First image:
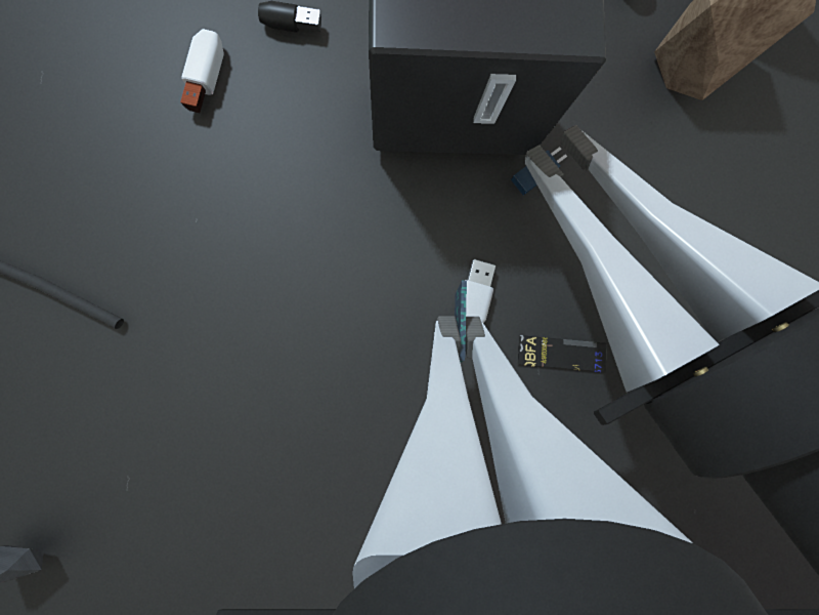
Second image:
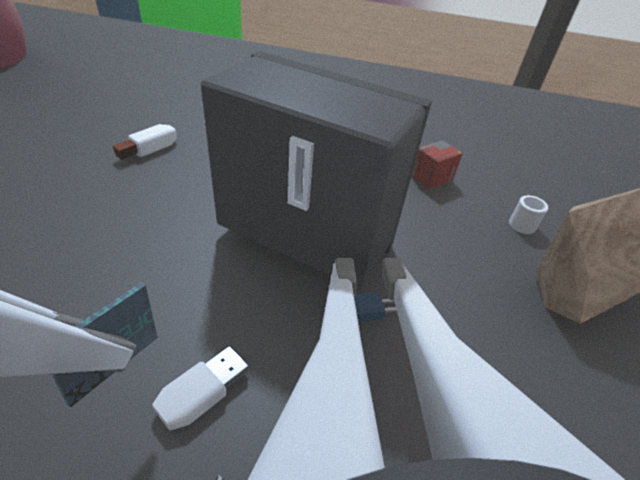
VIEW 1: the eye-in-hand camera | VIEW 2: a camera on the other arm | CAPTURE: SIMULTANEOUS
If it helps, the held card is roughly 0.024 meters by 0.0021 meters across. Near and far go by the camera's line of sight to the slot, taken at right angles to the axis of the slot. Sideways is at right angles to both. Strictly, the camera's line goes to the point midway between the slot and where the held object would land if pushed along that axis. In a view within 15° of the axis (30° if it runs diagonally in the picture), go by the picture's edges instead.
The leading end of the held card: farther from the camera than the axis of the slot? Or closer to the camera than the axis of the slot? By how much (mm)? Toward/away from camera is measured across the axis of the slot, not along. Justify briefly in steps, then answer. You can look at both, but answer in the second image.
The second image: leading end at (150, 311), slot at (298, 176)
The first image: leading end at (460, 287), slot at (492, 103)
Let g be the gap along the axis, d the offset away from the second image's camera, and s the offset downward in the second image
s ≈ -0.1 mm
In the second image it looks 64.8 mm out along the axis: 0.69 g + 0.73 d = 64.8
In the first image it looks -15.0 mm across the axis (right is positive): -0.78 d + 0.63 s = -15.0
Solving: g = 73.7 mm, d = 19.2 mm
Answer: Farther, 19.2 mm
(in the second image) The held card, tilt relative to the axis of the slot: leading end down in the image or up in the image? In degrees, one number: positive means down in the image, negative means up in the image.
6
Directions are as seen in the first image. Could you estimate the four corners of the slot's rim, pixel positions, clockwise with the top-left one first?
(496, 84), (506, 84), (489, 120), (481, 119)
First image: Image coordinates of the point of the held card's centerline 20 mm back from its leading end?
(459, 333)
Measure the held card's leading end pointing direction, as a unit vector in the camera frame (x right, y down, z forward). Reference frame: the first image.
[0.05, -0.98, 0.19]
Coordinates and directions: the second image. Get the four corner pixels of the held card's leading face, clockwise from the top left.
(141, 282), (146, 284), (158, 337), (154, 334)
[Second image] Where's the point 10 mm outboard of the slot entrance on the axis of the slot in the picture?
(285, 188)
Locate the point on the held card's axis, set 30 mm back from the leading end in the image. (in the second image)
(62, 375)
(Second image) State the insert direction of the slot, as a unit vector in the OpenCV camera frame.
[0.48, -0.58, 0.66]
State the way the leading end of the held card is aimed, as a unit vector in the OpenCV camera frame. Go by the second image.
[0.52, -0.48, 0.71]
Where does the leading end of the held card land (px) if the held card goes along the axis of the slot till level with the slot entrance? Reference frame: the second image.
(274, 197)
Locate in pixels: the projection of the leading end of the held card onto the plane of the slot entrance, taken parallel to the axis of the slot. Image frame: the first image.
(458, 122)
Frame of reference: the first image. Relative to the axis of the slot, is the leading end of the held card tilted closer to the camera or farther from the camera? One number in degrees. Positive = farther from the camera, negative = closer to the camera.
6
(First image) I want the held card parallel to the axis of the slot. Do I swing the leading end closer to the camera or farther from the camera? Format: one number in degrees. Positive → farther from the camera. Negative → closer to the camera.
-6
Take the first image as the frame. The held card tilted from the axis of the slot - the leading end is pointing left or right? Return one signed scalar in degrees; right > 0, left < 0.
2
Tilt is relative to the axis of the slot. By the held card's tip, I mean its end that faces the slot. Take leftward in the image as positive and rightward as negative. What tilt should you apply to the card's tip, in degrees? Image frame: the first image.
2°
